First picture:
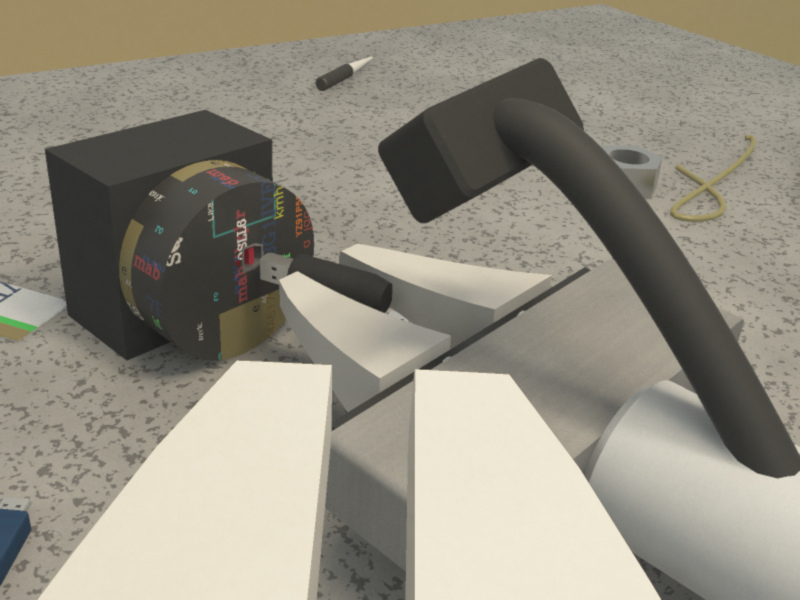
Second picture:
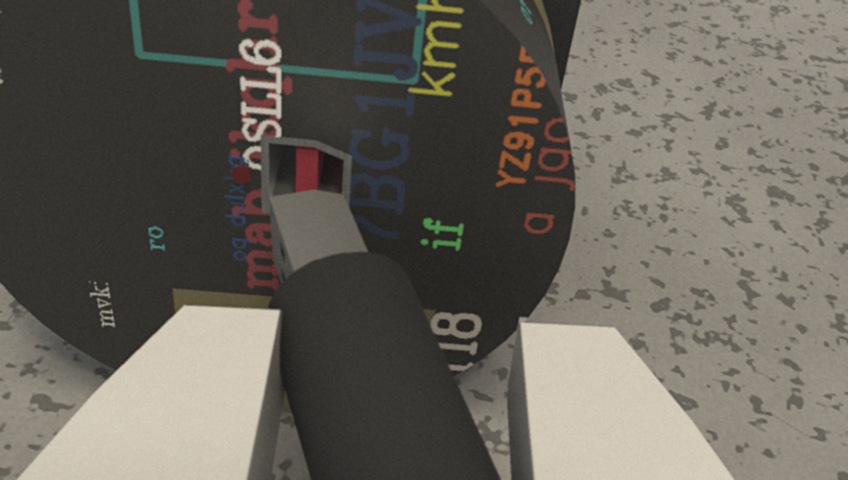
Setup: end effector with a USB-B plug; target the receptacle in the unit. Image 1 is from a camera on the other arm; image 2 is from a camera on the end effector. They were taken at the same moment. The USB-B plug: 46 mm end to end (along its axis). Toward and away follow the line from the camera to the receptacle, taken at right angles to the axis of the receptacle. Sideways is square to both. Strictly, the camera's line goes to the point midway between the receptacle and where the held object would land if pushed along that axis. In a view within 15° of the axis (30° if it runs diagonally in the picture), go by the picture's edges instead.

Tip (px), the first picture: (265, 264)
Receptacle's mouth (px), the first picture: (252, 256)
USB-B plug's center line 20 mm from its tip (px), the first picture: (316, 278)
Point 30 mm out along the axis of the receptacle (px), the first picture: (310, 289)
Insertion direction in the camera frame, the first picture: [-0.72, -0.38, 0.58]
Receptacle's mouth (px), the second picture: (305, 179)
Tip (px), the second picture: (307, 220)
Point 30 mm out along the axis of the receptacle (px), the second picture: (262, 406)
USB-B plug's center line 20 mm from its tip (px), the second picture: (362, 369)
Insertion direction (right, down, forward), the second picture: [0.02, -0.65, 0.76]
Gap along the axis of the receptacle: 5.8 mm
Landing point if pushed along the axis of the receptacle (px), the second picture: (313, 185)
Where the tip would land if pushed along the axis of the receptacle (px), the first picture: (254, 258)

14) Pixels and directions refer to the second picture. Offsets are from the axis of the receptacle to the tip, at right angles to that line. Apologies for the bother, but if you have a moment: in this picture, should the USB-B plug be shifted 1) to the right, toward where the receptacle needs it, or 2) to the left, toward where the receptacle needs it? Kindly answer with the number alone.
2

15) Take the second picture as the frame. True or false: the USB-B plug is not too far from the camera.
False

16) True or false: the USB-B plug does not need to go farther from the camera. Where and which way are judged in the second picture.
True

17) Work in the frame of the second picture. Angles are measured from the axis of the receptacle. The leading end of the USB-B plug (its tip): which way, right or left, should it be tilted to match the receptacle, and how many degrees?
Right, 20°

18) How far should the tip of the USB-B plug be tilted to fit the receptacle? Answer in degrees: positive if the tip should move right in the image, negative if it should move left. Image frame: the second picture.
+20°

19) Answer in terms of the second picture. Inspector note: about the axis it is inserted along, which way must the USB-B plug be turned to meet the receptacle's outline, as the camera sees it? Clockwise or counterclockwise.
clockwise
